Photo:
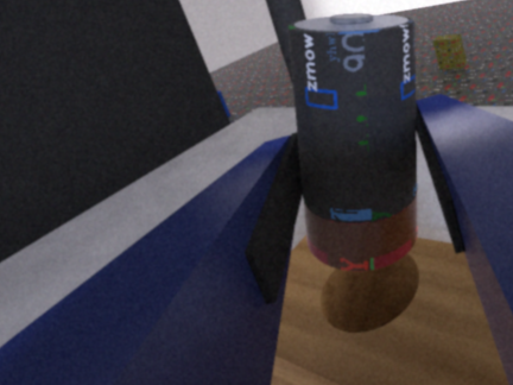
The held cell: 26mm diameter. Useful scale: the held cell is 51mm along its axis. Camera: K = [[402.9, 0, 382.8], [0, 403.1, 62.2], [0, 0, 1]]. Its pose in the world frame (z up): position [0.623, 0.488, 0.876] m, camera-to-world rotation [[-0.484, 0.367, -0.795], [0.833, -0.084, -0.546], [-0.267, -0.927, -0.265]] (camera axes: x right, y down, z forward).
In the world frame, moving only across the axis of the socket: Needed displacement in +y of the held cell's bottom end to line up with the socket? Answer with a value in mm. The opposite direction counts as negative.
-5.1

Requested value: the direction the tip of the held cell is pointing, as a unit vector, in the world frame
[0.15, -0.18, -0.97]

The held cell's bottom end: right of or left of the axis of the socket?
right

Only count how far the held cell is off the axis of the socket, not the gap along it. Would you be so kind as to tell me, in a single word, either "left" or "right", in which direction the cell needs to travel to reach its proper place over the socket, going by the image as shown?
left

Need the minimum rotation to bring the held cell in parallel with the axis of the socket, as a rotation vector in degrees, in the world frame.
[11, 9, 0]

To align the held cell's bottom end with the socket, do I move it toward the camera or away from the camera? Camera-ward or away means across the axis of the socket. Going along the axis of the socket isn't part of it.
away

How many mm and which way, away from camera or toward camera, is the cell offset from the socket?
4.6 mm toward the camera.

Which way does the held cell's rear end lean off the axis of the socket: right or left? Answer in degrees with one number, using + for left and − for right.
-13.7

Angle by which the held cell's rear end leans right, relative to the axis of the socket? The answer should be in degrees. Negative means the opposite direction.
13.7

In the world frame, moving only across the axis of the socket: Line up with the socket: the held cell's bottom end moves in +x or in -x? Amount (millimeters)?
-x, 1.3 mm
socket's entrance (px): (369, 284)
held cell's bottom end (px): (362, 232)
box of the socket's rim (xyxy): [320, 246, 419, 332]
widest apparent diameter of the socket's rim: 106 px
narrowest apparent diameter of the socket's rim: 76 px
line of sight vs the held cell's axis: 53.7°
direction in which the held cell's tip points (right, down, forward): [0.03, 0.97, 0.24]
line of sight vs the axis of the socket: 47.9°
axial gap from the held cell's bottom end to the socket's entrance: 18.7 mm
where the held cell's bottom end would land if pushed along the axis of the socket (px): (383, 293)
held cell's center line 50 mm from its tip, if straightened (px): (293, 31)
